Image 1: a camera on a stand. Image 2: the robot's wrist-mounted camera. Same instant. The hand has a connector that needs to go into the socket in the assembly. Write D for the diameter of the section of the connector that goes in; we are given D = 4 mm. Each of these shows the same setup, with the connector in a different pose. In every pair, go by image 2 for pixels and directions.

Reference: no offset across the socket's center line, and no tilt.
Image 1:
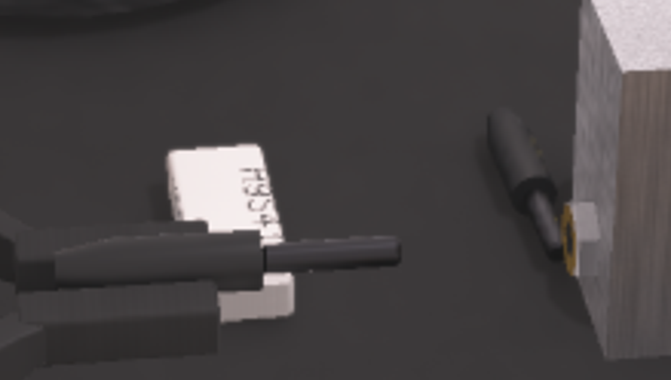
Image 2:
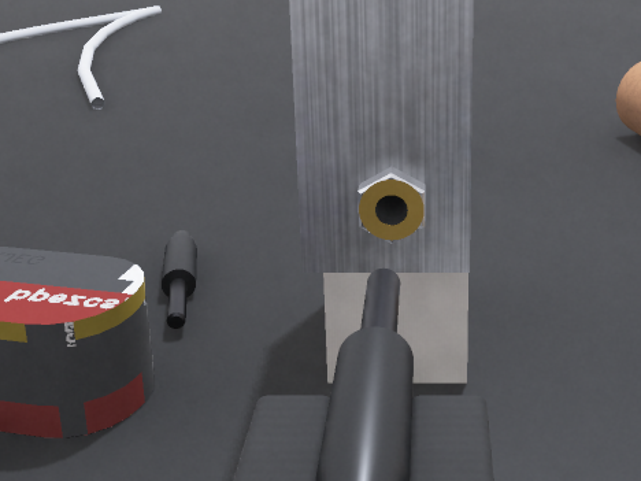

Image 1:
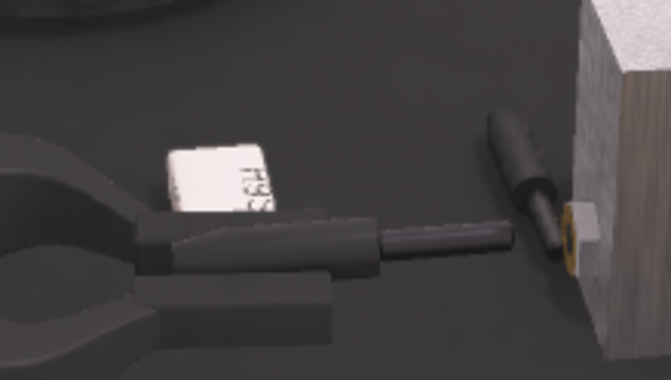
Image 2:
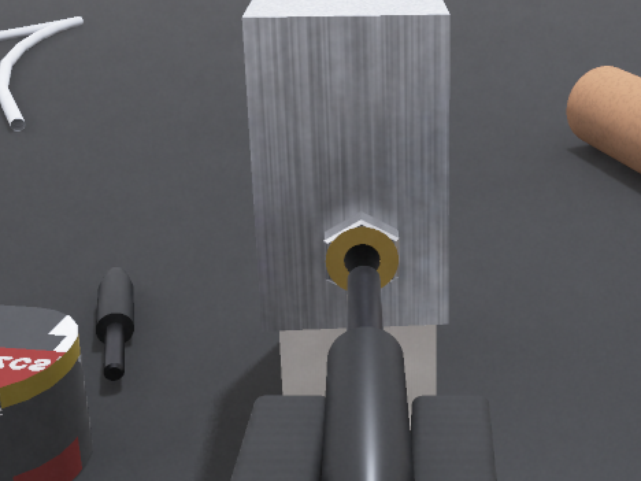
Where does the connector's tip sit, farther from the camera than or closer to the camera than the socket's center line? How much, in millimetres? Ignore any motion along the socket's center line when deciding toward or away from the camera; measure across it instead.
1.2 mm closer
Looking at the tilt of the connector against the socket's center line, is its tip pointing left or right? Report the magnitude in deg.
0°

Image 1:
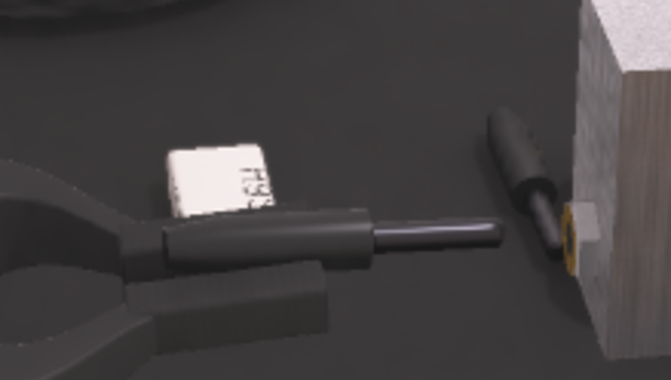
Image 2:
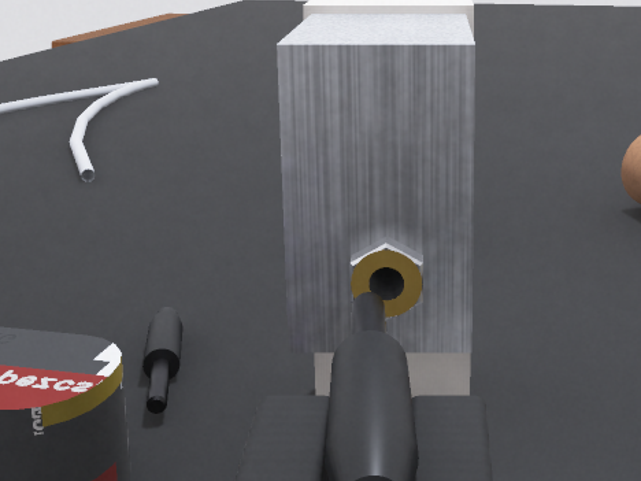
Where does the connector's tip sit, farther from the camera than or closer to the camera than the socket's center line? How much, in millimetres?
0.4 mm closer
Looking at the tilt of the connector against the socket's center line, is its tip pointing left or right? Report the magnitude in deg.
4° left
